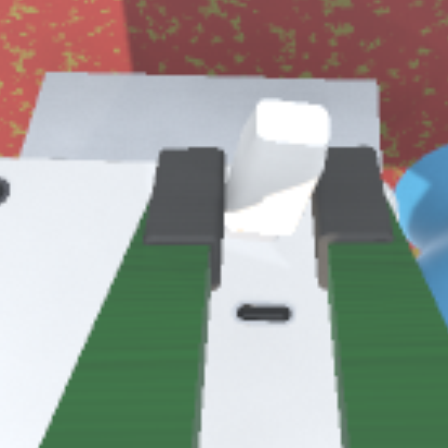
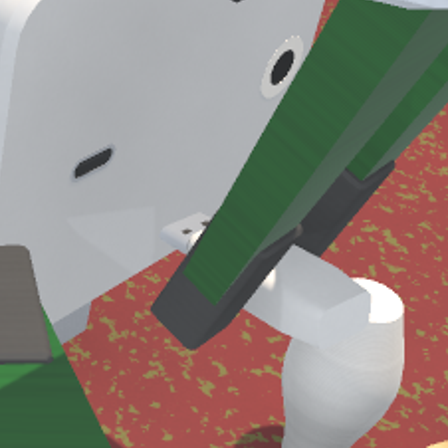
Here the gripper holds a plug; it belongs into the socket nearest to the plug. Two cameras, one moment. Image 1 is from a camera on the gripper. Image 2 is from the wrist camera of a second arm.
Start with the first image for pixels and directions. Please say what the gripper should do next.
Tilt the plug's back end 11° left and 12° farther from the camera, pivoting on its tip. Turn it 3° clockwise, as seen from its back end. Shift the plug 2 mm right and 3 mm closer to the camera. Then guide it straight in.
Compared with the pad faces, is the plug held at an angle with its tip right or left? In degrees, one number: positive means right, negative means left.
-11
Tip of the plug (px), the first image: (250, 233)
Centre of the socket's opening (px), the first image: (263, 313)
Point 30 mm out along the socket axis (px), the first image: (261, 187)
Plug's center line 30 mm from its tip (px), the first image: (291, 126)
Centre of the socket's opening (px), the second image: (93, 162)
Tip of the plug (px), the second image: (180, 226)
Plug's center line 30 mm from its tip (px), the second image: (339, 317)
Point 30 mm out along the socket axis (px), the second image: (256, 263)
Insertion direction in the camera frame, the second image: [-0.66, -0.48, 0.58]
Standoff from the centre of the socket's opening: 16 mm
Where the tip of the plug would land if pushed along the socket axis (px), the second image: (98, 175)
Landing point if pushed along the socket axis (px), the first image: (252, 296)
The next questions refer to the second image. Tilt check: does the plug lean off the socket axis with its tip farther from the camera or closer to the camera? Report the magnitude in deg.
Farther, 16°
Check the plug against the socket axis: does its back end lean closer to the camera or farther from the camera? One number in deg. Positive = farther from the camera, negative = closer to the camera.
-16
